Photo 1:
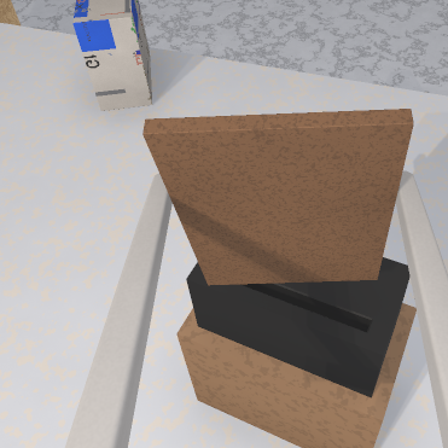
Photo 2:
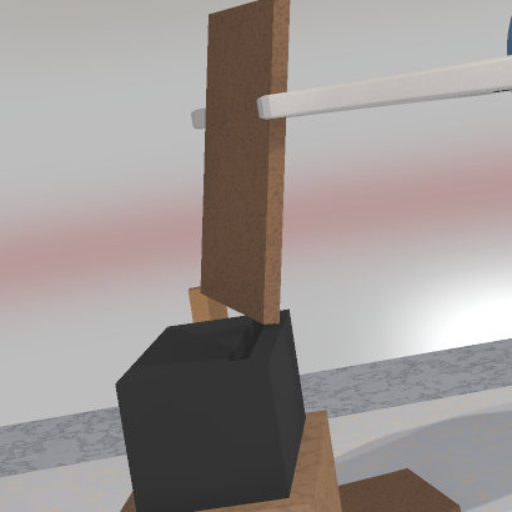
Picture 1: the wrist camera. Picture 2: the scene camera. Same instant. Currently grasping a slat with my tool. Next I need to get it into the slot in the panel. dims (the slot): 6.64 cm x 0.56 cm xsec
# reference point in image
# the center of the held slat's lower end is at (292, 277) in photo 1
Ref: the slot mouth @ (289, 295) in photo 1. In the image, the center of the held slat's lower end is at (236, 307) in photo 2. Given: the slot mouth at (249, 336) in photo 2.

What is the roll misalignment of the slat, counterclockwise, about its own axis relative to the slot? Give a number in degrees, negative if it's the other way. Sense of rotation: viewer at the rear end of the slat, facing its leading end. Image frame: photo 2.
24
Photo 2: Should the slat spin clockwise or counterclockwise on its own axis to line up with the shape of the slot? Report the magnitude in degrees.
Clockwise, 24°
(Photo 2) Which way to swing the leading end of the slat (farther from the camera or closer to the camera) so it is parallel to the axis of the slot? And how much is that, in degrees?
0°
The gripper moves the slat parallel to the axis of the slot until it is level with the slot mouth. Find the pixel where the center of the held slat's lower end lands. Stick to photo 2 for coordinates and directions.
(241, 338)
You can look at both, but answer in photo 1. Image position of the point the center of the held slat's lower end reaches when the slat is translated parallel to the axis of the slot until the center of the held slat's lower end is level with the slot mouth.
(292, 290)
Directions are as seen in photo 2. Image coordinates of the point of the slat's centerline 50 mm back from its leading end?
(241, 147)
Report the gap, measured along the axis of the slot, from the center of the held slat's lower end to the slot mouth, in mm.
9.7 mm
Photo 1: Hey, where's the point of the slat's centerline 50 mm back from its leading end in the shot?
(286, 211)
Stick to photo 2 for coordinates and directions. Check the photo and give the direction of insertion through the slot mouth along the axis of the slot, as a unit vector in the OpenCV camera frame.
[0.14, 0.99, 0.09]
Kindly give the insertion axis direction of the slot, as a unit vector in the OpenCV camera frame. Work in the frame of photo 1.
[0.00, 0.69, 0.73]
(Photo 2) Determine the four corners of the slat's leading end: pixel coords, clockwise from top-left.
(200, 293), (214, 293), (279, 324), (263, 324)
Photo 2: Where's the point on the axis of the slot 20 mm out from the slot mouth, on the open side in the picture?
(239, 274)
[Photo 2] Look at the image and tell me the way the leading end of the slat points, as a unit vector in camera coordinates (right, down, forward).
[-0.04, 1.00, 0.06]
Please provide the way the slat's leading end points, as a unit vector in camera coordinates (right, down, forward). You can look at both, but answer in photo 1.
[0.04, 0.55, 0.84]
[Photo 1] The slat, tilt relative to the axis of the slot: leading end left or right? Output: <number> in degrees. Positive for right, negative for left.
2
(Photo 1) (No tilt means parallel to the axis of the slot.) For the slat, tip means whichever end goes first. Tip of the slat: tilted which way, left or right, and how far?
2° to the right
